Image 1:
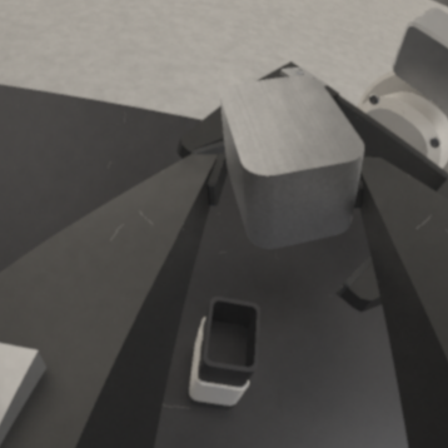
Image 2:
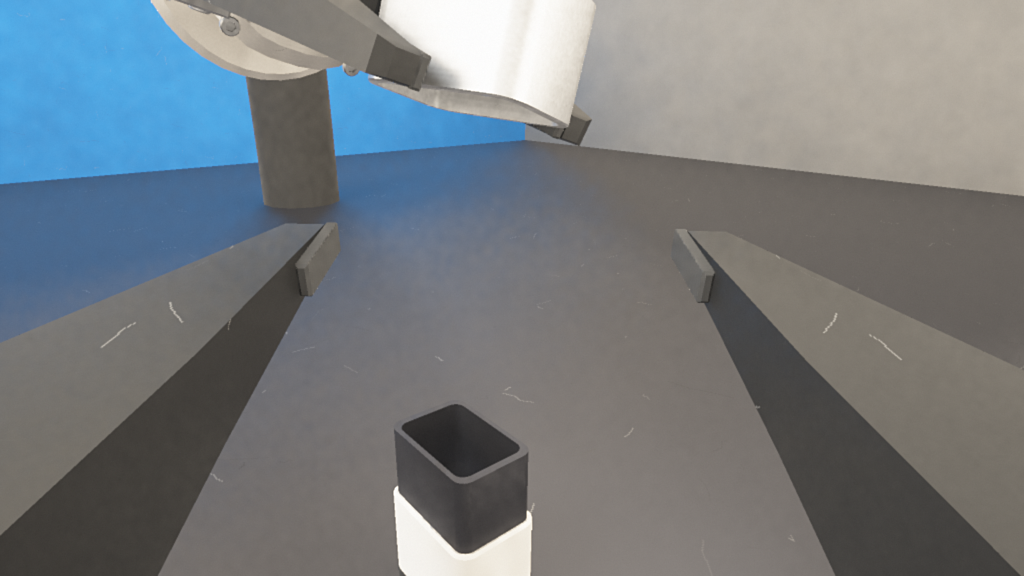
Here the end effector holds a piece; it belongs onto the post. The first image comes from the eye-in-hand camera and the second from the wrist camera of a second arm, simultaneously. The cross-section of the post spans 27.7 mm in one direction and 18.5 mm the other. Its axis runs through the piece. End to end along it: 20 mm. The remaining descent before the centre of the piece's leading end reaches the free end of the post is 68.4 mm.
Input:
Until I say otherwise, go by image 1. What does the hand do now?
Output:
Swing the piece's tail end 15 deg right and 5 deg farther from the camera, pivoting on its lower end. Turn it 17 deg clockwise, as seen from its tail end. Shift the piece 2.5 mm right and 2.3 mm closer to the camera. Then slide it straight on.

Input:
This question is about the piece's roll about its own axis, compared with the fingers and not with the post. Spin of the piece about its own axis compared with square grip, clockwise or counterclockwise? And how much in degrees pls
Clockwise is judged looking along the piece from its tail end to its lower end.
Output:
17 deg counterclockwise

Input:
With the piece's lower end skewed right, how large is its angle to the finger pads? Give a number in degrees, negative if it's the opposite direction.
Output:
0
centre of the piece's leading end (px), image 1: [285, 190]
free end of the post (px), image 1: [233, 332]
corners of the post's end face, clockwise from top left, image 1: [211, 295], [260, 303], [257, 372], [202, 364]
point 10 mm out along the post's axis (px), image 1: [239, 320]
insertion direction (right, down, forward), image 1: [-0.30, 0.68, 0.67]
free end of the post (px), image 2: [459, 437]
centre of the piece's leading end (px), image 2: [468, 104]
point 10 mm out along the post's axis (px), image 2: [457, 396]
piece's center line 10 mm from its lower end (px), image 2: [480, 46]
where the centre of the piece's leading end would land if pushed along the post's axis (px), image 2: [473, 440]
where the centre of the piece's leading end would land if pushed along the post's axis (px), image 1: [228, 324]

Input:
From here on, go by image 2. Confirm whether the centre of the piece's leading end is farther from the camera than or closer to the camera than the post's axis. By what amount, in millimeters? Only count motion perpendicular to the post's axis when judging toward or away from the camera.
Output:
1.4 mm closer

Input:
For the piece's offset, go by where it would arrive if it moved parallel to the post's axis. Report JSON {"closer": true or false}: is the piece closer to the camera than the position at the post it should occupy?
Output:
{"closer": true}
